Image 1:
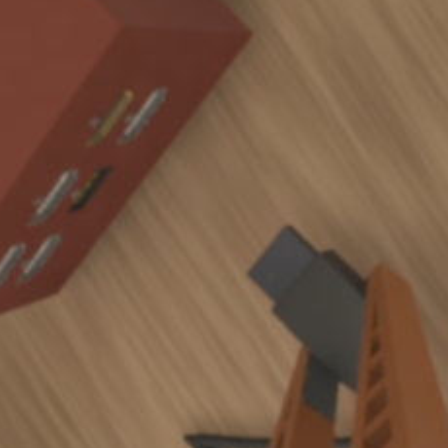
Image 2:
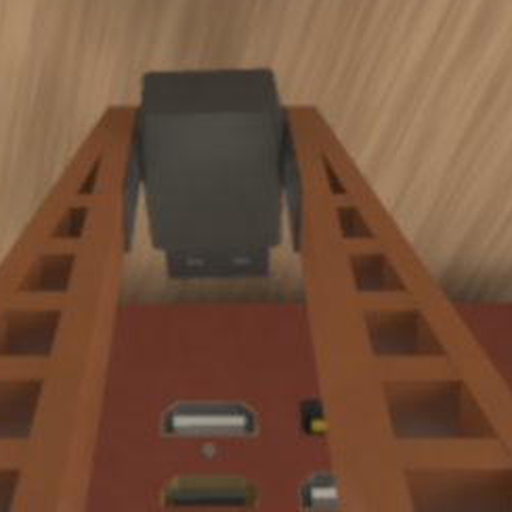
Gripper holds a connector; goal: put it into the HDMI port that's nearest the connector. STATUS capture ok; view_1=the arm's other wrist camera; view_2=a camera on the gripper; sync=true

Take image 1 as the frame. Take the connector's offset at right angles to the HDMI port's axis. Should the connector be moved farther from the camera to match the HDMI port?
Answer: No

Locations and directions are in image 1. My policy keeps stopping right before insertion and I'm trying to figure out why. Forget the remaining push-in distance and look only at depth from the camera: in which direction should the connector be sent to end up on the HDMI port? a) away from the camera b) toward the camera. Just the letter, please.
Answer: b

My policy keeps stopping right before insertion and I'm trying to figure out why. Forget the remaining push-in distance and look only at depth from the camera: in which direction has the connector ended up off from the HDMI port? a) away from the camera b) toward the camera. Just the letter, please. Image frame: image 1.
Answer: a

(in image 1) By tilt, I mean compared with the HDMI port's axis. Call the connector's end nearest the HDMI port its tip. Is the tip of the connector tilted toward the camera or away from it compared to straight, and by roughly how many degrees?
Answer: Away from the camera, 4°

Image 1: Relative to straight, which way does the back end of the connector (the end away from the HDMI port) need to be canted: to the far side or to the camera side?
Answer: Far side

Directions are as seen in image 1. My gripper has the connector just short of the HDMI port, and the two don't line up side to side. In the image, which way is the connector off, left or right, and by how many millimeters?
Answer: Left, 1 mm

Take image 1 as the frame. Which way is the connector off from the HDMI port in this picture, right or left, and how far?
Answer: Left, 1 mm
